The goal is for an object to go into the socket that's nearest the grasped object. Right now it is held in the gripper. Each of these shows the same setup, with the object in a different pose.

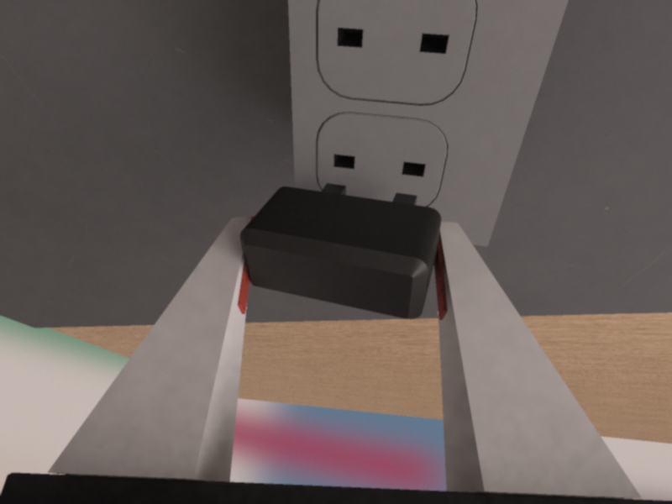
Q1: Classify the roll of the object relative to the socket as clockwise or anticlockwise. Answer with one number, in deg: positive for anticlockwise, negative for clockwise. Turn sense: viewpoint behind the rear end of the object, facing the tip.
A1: +3
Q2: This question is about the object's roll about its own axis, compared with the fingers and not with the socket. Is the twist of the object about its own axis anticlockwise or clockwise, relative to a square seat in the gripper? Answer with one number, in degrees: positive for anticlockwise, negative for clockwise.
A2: +1
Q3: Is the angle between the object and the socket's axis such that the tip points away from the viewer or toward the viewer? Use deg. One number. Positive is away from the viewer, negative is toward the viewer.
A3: +1
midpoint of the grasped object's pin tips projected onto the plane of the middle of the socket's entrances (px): (374, 179)

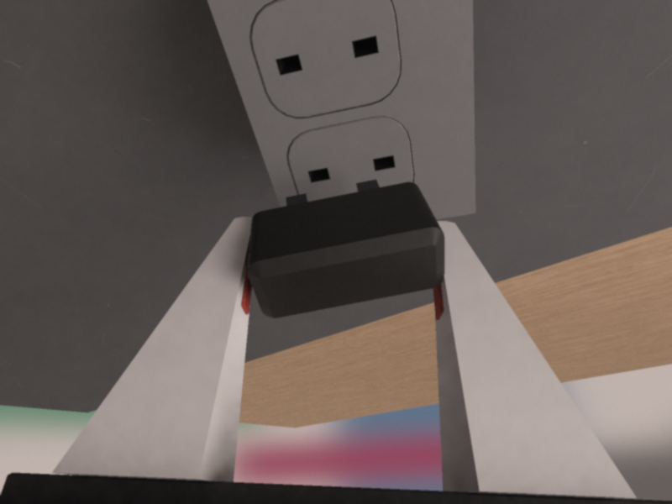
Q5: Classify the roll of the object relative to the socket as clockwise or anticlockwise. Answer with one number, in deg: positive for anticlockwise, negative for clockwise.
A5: -3
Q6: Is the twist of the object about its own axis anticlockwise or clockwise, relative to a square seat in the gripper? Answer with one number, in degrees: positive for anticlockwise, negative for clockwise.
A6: +10
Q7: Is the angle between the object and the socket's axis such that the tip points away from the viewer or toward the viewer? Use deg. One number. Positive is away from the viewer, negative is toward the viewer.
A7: +3
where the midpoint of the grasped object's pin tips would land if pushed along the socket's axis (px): (333, 171)

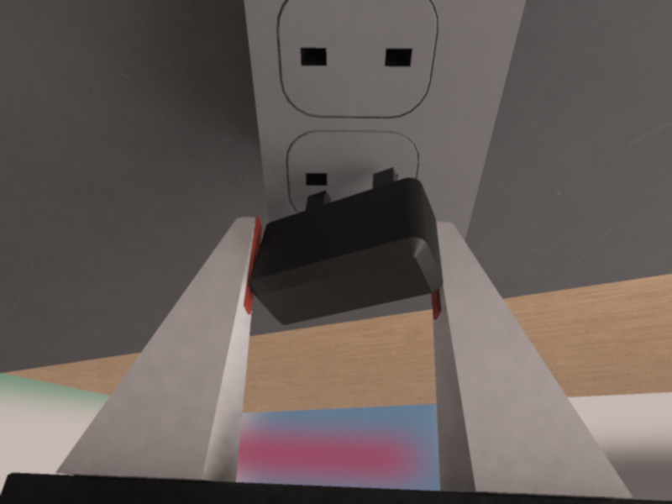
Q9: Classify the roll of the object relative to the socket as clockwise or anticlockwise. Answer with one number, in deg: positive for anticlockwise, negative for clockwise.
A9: +25
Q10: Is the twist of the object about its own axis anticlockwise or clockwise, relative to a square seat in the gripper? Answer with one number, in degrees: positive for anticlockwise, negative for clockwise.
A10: +26
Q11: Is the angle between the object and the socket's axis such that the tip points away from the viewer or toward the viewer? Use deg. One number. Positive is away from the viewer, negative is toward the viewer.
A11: -6
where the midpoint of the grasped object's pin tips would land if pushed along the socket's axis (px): (351, 179)

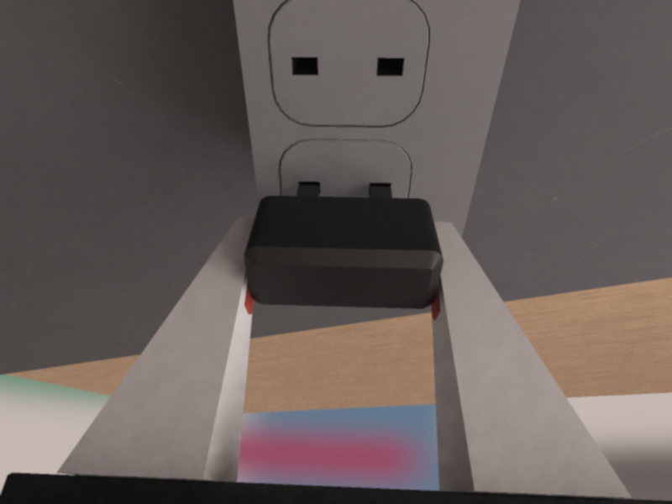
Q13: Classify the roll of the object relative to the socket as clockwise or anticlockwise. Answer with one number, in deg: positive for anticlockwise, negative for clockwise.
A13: 0
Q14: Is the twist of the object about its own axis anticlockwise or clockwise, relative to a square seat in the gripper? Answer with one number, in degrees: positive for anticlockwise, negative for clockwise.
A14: 0
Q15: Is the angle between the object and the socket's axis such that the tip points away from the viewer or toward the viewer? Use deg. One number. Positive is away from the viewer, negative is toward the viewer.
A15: 0
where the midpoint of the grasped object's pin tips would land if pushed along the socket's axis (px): (344, 188)
